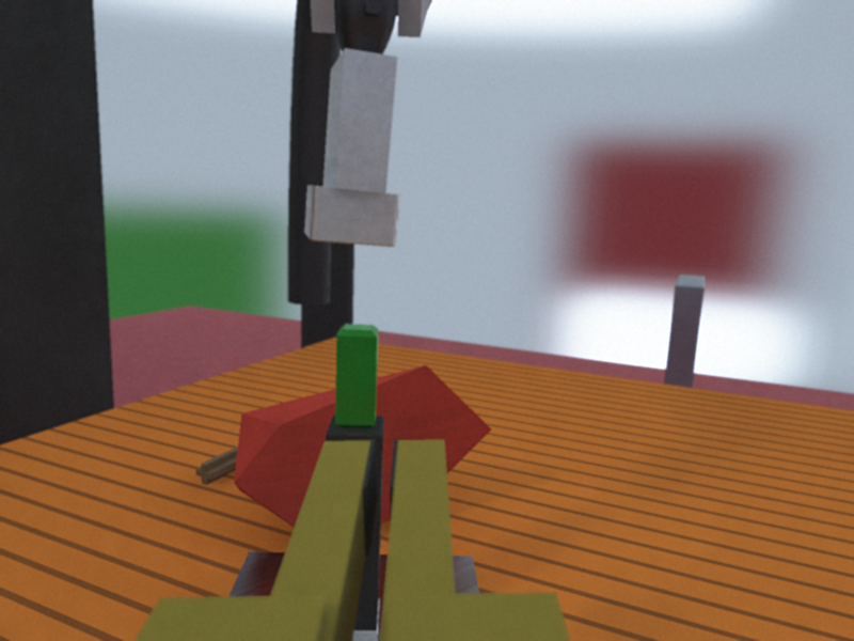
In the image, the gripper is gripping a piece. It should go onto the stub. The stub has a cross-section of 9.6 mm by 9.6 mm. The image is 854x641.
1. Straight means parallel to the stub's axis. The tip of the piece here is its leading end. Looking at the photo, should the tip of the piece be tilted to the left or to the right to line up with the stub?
To the right.

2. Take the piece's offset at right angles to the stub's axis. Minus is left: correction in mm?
2.8 mm

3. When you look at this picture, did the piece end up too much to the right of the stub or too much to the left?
left

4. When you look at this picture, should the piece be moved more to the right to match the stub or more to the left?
right
